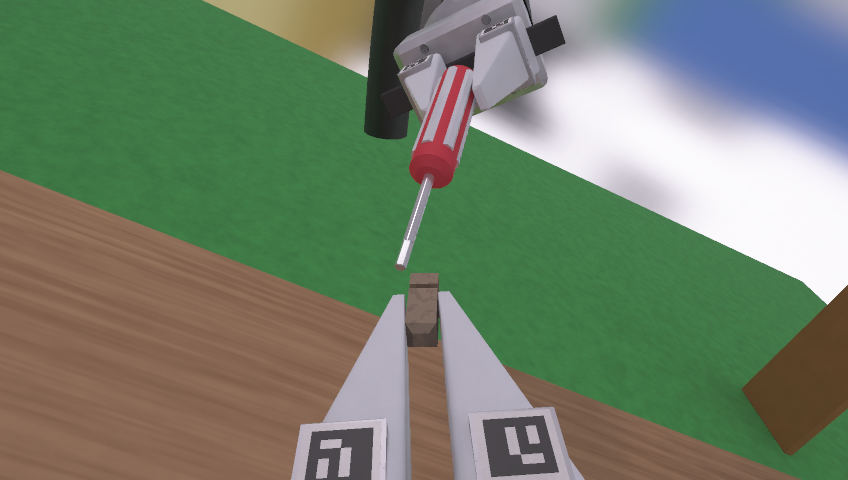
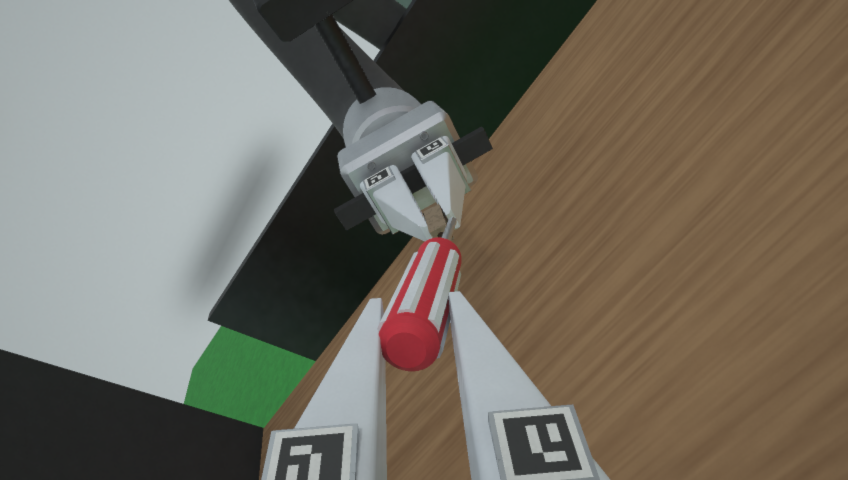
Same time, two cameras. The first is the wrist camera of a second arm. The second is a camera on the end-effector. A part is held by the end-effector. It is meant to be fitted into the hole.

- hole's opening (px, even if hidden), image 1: (425,283)
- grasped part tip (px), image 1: (399,267)
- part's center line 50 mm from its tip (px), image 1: (434,162)
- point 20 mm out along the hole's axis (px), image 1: (428,246)
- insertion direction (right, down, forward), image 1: [-0.05, 0.56, -0.83]
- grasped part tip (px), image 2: (452,220)
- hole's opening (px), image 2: (441,235)
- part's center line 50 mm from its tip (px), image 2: (437,264)
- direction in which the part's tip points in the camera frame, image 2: [0.16, -0.34, 0.93]
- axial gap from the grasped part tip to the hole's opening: 1.5 mm
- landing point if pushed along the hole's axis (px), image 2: (452,219)
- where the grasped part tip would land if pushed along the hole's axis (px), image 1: (399,270)
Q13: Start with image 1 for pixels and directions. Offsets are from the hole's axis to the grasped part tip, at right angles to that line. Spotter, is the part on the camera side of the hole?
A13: Yes
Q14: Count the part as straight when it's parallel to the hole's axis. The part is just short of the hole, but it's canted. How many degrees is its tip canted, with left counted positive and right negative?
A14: +9°
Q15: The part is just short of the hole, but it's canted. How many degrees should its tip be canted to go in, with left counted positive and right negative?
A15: -9°
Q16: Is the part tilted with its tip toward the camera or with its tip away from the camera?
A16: It's tilted 15° with its tip away from the camera.
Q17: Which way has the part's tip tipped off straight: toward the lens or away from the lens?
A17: Away from the lens, by 15°.
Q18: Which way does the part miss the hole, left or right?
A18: left
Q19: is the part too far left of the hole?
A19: yes
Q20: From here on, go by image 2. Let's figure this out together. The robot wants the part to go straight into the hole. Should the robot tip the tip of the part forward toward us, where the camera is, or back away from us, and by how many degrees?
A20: Forward toward us, 12 degrees.
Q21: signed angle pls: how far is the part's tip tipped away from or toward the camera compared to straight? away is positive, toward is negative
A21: +12°
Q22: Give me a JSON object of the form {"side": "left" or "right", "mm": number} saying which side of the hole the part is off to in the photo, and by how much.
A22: {"side": "right", "mm": 6.7}
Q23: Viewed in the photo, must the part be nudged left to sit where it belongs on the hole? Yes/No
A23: Yes
